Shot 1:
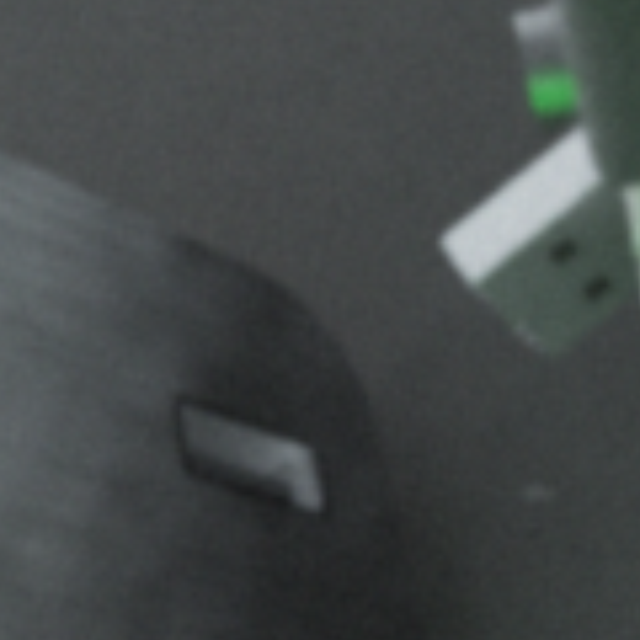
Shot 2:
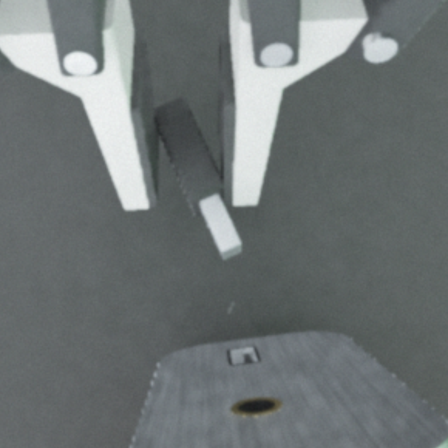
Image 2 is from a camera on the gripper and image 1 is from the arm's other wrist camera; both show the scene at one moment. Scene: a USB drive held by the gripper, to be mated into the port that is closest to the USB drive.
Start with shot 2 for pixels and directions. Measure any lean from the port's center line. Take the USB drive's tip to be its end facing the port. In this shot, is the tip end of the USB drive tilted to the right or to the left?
It's tilted to the right.

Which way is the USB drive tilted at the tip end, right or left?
Right

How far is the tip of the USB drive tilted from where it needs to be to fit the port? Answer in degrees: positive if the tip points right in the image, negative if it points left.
+16°

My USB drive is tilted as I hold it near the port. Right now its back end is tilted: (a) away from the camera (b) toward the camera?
a

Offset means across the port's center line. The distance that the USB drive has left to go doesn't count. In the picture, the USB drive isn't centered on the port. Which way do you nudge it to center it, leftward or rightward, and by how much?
Leftward, 0.8 mm

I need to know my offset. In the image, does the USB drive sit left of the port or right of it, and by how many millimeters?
Right of it, 0.8 mm
